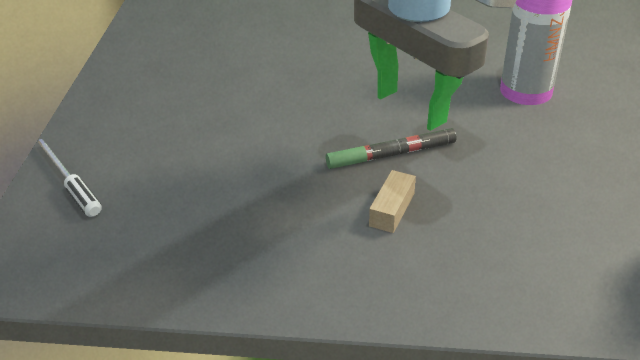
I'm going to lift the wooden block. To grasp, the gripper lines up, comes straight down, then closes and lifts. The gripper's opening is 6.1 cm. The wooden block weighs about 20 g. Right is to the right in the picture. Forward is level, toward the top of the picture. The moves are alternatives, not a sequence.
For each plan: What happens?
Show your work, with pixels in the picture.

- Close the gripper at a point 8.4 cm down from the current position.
Open fingertips: (385, 164) and (428, 193)
Their height above the table: 0.6 cm
Way in: clear.
The fingers overlap it by 1.7 cm from their tips.
They meet a corner or a slope.
That's too steep for friction to hold.
Answer: It slips out as the fingers close.

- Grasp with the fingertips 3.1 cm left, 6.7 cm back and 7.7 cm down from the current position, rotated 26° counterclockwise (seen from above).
Open fingertips: (349, 210) and (411, 228)
Their height above the table: 1.3 cm
Way in: clear.
The fingers overlap it by 1.0 cm from their tips.
Width at the pads: 2.4 cm
Once gripped, the pads press on it head-on.
Weight: about 20 g
Center of mass: (392, 200), 2.7 cm horizontally from the middle of where it's gripped
The pads can hold that.
Answer: It's held firmly, and lifts cleanly.

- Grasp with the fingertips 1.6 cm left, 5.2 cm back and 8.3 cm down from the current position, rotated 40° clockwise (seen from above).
Open fingertips: (396, 235) and (393, 191)
Their height above the table: 0.6 cm
Way in: a finger hits the wooden block at (404, 177).
Answer: A finger hits the wooden block on the way in.

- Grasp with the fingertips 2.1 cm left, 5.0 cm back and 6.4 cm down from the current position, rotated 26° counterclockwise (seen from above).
Open fingertips: (360, 188) and (421, 205)
Their height above the table: 2.5 cm
Way in: clear.
Between the pads: nothing. They close 0.3 cm short of it.
Answer: The fingers miss it, and close on air.

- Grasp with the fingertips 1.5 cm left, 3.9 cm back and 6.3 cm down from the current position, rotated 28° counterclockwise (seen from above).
Open fingertips: (365, 180) and (426, 196)
Their height above the table: 2.7 cm
Way in: clear.
Between the pads: nothing. They close 0.5 cm short of it.
Answer: The fingers miss it, and close on air.

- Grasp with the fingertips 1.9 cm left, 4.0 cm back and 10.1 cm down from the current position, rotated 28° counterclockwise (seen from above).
Open fingertips: (360, 211) and (419, 226)
Their height above the table: -1.1 cm
Way in: a finger hits the table at (423, 211).
Answer: A finger hits the table on the way in.

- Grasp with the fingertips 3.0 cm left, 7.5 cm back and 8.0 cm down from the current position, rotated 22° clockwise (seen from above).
Open fingertips: (369, 206) and (392, 249)
Their height above the table: 1.0 cm
Way in: a finger hits the wooden block at (379, 191).
Answer: A finger hits the wooden block on the way in.
